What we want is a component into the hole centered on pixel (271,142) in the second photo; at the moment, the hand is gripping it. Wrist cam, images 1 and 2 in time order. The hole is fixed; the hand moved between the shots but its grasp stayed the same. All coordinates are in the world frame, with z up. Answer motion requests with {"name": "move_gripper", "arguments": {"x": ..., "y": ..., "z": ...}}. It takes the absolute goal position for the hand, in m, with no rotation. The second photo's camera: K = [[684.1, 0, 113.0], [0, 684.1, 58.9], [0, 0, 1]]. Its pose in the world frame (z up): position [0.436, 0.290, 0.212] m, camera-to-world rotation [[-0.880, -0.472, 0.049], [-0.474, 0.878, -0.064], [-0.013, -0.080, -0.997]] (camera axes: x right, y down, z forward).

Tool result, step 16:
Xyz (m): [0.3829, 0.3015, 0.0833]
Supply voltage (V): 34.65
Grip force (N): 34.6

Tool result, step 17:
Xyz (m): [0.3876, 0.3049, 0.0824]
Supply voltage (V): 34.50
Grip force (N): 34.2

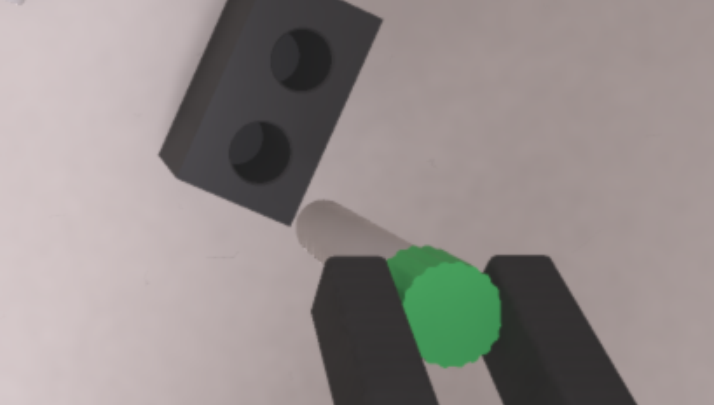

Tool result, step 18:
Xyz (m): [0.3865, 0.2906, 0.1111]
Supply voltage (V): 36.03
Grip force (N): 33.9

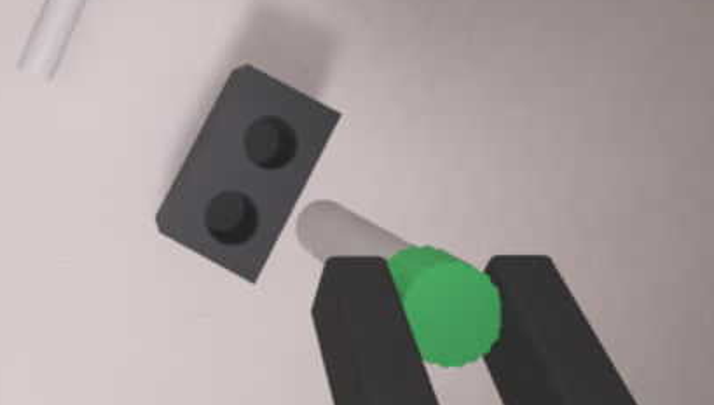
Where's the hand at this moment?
[0.3865, 0.2906, 0.1111]
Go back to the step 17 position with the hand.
{"name": "move_gripper", "arguments": {"x": 0.3876, "y": 0.3049, "z": 0.0824}}
